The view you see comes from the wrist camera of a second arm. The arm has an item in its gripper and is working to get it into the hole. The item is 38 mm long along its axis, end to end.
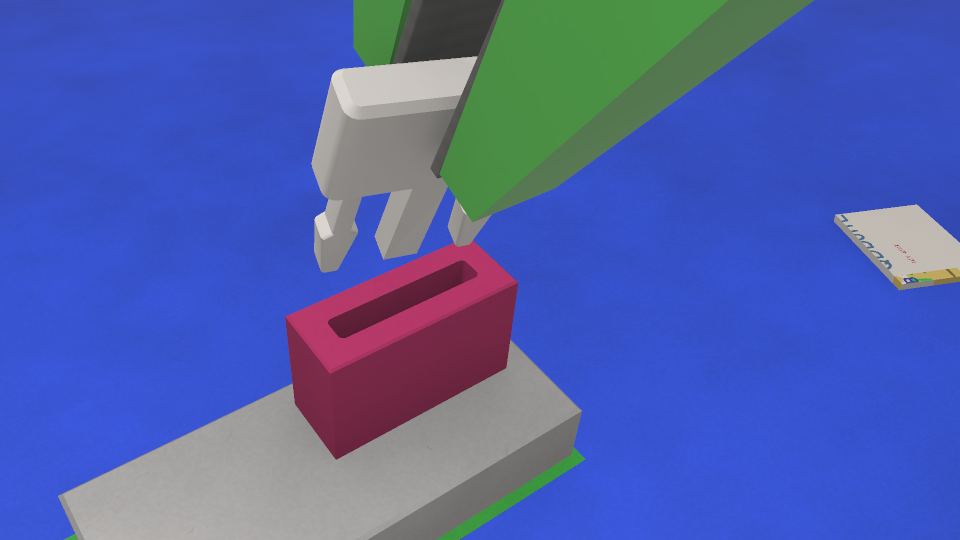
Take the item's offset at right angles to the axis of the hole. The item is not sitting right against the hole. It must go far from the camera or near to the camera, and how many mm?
Far from the camera, by 6 mm.
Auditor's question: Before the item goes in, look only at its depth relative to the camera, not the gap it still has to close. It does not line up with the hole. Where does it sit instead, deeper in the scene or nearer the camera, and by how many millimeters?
Nearer the camera, 6 mm
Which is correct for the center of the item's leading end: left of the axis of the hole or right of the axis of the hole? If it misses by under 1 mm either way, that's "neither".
Left
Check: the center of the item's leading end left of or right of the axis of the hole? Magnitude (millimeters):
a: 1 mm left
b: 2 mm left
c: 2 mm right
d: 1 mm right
b
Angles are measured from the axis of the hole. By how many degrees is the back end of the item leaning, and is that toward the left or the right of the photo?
12.3°, toward the right.
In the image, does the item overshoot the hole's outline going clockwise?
Yes.
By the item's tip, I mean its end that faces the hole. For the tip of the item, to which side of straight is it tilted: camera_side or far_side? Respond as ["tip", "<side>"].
["tip", "far_side"]
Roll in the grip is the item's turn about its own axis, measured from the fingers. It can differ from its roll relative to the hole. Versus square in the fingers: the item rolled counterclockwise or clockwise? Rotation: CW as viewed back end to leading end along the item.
Clockwise
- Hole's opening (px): (405,297)
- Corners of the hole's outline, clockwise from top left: (325,321), (463,259), (480,275), (341,340)
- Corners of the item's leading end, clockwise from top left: (313,248), (462,222), (471,244), (321,273)
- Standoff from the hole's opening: 17 mm
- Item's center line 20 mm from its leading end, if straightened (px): (395,135)
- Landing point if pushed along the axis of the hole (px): (394,322)
